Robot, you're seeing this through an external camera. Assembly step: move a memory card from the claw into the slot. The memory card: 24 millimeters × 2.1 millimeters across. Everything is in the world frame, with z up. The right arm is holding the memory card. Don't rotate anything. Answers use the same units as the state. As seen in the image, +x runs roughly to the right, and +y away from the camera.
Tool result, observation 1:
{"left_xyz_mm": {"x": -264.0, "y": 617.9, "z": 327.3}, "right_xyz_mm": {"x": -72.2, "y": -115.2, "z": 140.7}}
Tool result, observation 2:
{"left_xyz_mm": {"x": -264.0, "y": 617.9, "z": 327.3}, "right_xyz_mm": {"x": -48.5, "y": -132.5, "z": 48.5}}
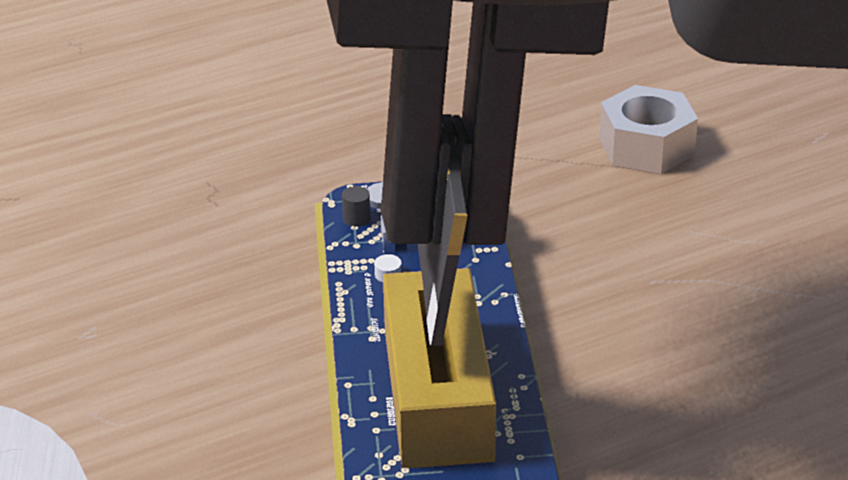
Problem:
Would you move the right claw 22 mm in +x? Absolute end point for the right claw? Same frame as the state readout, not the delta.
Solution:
{"x": -26.5, "y": -132.5, "z": 48.5}
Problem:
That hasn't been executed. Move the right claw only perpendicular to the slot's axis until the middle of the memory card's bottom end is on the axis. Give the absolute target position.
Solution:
{"x": -47.4, "y": -133.4, "z": 48.5}
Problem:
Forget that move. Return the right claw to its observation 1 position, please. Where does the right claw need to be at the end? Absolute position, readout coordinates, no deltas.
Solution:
{"x": -72.2, "y": -115.2, "z": 140.7}
